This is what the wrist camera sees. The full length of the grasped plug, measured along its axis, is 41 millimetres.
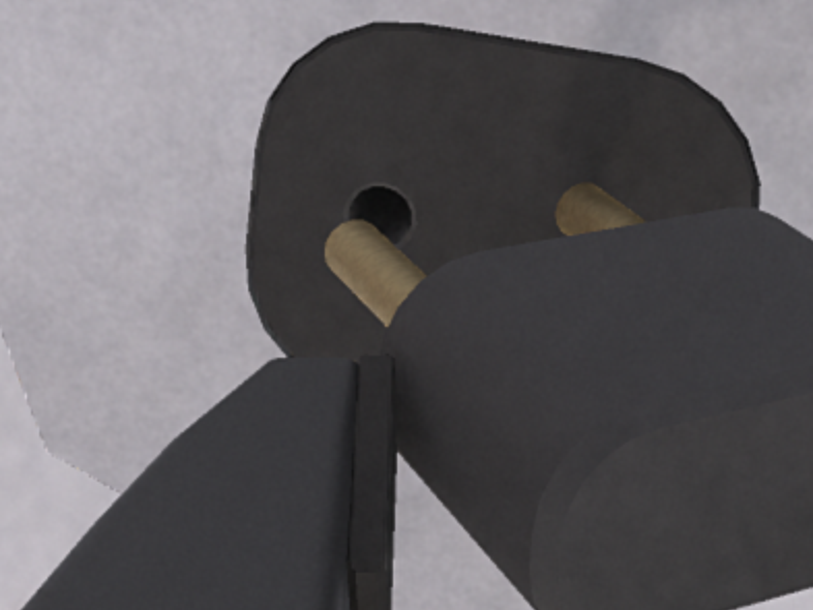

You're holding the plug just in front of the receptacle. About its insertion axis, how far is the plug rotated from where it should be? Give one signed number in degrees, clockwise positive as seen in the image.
-7°
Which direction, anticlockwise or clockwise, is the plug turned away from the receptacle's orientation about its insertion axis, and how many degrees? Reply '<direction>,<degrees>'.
anticlockwise,7
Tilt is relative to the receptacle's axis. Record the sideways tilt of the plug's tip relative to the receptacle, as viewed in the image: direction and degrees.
Left, 32°
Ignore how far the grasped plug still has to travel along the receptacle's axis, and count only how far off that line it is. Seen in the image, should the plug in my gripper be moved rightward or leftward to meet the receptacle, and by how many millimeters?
Rightward, 2.5 mm
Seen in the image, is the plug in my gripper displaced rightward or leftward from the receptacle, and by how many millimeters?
Leftward, 2.5 mm
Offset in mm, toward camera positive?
2.9 mm
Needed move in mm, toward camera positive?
-2.9 mm
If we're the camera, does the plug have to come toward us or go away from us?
away from us
